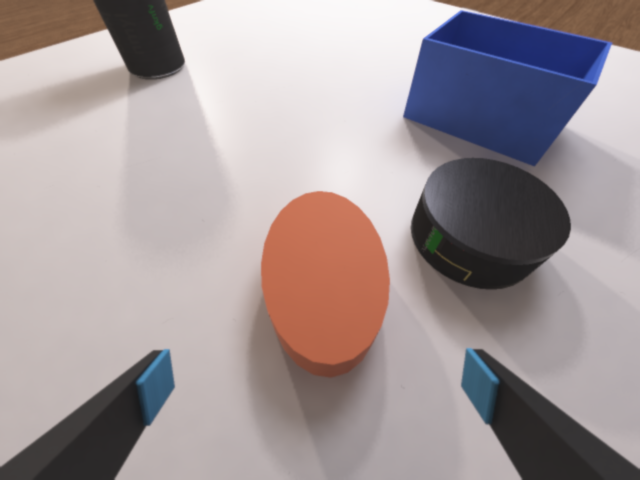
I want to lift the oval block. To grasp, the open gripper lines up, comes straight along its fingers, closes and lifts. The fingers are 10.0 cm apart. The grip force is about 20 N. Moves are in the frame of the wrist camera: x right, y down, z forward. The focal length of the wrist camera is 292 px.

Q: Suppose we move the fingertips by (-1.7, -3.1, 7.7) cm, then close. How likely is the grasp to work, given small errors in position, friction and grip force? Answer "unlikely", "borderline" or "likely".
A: unlikely

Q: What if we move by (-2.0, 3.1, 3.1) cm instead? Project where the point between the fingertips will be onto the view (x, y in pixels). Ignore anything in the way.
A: (275, 406)

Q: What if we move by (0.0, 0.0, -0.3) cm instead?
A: (318, 371)

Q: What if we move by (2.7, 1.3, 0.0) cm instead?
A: (395, 404)

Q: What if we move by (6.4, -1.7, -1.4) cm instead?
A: (534, 330)

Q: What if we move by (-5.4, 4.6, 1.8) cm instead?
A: (185, 462)

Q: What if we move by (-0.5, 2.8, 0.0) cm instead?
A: (302, 449)

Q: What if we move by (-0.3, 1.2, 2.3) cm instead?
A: (312, 372)

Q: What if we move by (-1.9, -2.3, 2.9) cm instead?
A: (275, 288)
